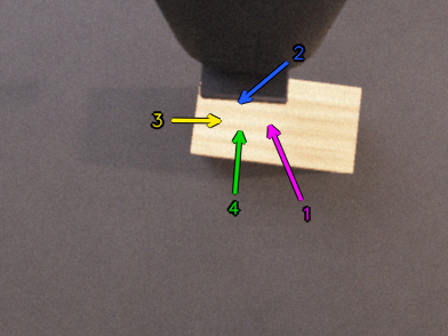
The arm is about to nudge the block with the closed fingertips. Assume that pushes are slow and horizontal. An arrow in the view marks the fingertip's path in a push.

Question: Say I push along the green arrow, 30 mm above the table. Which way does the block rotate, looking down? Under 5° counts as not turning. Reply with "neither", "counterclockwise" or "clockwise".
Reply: clockwise

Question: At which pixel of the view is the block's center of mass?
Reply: [273, 124]

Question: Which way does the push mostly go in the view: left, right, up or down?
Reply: up

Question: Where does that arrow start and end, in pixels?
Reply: From [235, 192] to [239, 132]
